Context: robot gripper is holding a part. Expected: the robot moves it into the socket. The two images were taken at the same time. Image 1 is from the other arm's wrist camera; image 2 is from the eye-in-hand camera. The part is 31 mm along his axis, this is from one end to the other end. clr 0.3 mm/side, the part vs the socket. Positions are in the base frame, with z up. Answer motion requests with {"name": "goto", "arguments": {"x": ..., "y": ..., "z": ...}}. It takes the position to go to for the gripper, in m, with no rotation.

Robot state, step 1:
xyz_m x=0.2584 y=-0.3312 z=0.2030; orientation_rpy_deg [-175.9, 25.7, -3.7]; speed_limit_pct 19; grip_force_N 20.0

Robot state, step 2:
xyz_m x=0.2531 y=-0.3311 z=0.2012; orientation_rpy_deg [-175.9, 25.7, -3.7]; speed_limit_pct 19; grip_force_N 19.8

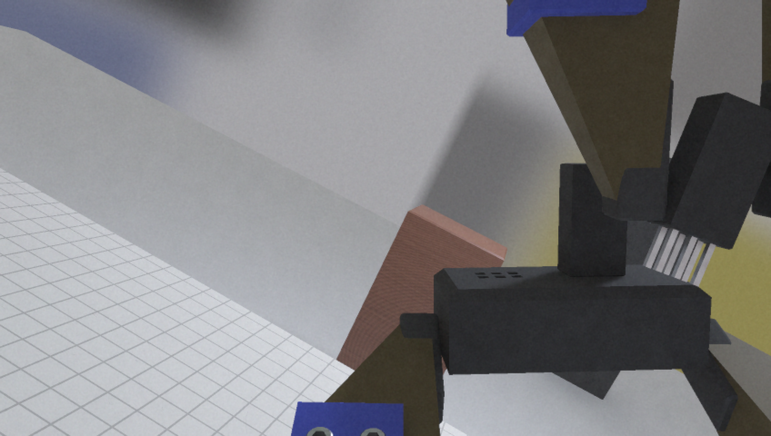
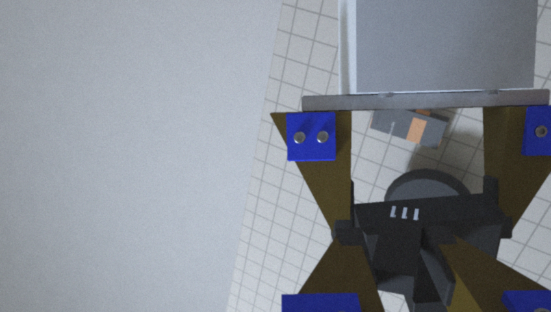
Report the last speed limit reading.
19%
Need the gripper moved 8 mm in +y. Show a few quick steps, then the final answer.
Now at x=0.2531 y=-0.3311 z=0.2012
Move by x=0.0000 y=0.0080 z=0.0000
x: 0.2531 + 0.0000 = 0.2531
y: -0.3311 + 0.0080 = -0.3231
z: 0.2012 + 0.0000 = 0.2012
So: {"name": "goto", "arguments": {"x": 0.2531, "y": -0.3231, "z": 0.2012}}
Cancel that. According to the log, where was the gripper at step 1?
x=0.2584 y=-0.3312 z=0.2030
